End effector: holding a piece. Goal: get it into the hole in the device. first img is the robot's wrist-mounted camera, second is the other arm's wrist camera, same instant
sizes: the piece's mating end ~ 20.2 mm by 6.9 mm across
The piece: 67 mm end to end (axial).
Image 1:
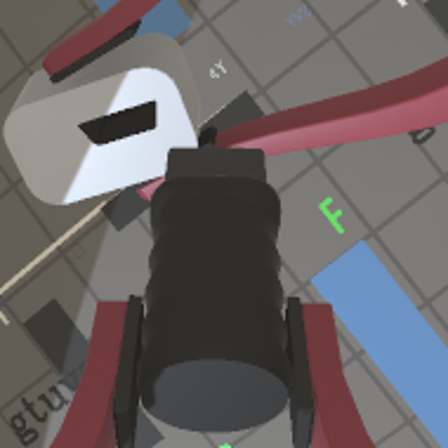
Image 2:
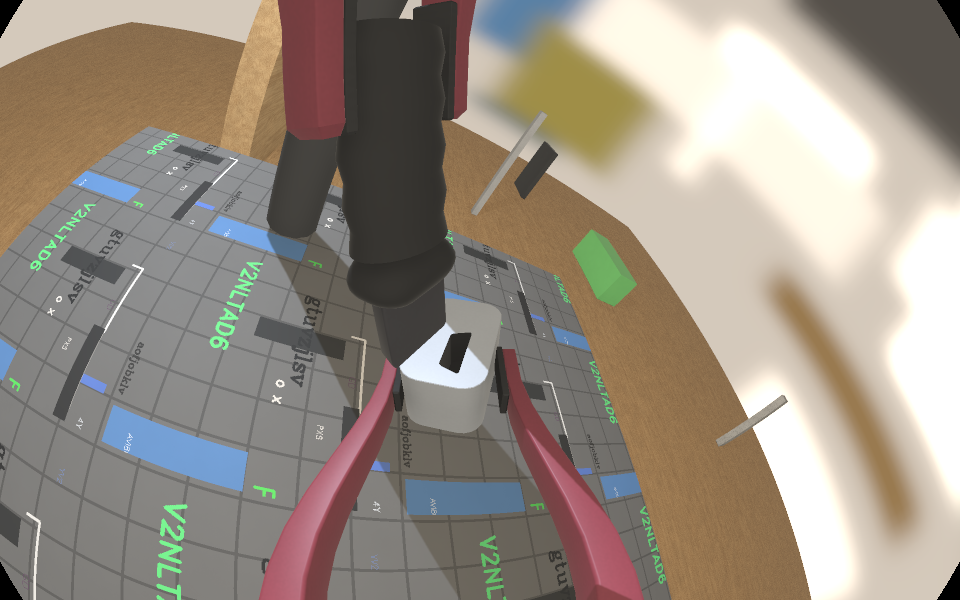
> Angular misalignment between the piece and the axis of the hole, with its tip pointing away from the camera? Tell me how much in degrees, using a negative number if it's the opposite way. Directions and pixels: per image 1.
-2
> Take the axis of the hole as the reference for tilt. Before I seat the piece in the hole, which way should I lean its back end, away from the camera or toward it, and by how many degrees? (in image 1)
Toward the camera, by 2 degrees.
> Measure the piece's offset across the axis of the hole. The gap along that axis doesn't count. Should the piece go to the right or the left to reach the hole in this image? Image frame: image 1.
The left
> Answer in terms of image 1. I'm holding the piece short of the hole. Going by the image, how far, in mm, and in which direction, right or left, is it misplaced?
22.4 mm, right
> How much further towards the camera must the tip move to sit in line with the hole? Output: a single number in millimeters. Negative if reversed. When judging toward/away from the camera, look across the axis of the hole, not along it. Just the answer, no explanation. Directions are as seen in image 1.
-6.2
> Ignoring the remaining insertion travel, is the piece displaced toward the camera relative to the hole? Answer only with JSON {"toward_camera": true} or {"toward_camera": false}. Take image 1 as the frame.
{"toward_camera": true}
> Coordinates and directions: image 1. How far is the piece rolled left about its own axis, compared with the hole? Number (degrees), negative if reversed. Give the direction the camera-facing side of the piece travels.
-19
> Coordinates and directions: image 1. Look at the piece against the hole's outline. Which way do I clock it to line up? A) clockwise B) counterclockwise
B
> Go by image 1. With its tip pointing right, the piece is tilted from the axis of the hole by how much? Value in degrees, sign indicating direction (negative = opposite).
-1
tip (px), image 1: (216, 161)
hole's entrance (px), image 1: (121, 124)
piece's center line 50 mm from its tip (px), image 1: (214, 318)
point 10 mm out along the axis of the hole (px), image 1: (116, 143)
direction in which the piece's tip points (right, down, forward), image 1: [-0.06, -0.53, 0.84]
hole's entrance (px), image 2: (455, 350)
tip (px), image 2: (412, 340)
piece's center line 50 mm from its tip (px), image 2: (391, 121)
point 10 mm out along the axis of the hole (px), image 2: (455, 326)
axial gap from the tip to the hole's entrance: 22.4 mm
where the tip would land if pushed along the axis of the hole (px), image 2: (419, 398)
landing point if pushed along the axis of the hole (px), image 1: (217, 116)
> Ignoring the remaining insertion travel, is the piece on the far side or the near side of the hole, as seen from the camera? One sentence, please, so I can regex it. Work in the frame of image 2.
It is on the near side.
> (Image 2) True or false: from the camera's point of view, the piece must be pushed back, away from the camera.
True
